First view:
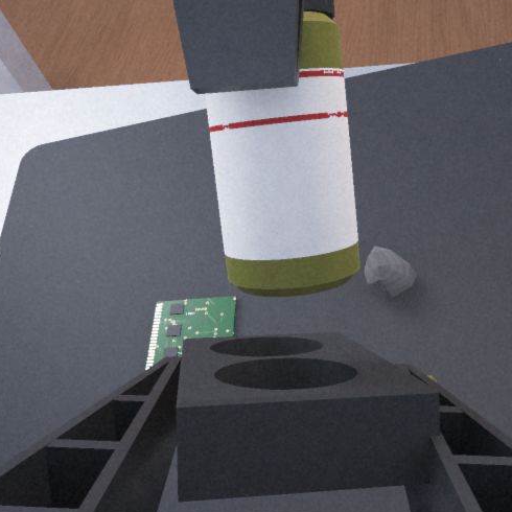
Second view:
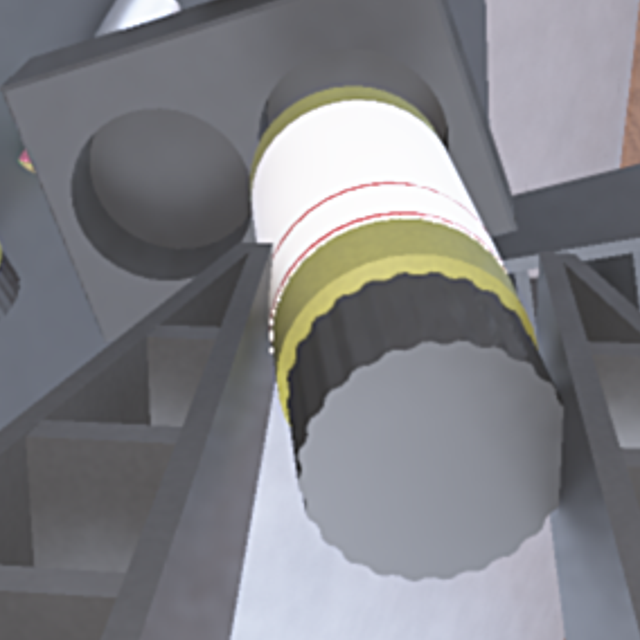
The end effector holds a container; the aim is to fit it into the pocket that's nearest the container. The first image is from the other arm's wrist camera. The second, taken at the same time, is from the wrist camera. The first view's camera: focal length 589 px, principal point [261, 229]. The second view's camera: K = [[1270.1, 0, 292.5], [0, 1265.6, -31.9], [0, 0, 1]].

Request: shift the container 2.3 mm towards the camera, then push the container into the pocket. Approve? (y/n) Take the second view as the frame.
No. That move goes the wrong way. Tilt the container's rear end 11° left, pivoting on its leading end. Move the container 2.3 mm away from the camera. Then guide it straight in.
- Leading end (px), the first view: [294, 281]
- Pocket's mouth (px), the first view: [285, 371]
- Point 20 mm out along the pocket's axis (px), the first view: [283, 271]
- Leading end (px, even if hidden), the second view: [346, 171]
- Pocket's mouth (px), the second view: [352, 140]
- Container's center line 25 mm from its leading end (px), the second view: [374, 263]
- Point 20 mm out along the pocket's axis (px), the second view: [345, 193]
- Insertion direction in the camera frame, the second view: [0.10, -0.23, 0.97]
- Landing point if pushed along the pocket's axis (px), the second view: [353, 125]
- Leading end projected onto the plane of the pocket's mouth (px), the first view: [297, 372]

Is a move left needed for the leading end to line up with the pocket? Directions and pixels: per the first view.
Yes
